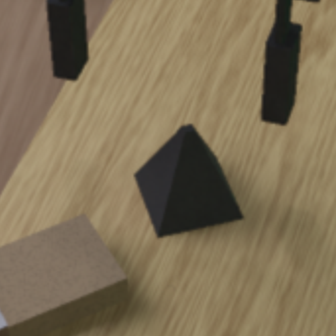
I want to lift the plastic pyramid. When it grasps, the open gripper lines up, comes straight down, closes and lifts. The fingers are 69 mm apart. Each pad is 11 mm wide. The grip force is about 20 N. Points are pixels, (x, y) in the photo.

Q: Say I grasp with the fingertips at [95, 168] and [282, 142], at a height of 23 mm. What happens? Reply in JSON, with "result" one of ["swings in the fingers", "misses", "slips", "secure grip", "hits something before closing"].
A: {"result": "secure grip"}
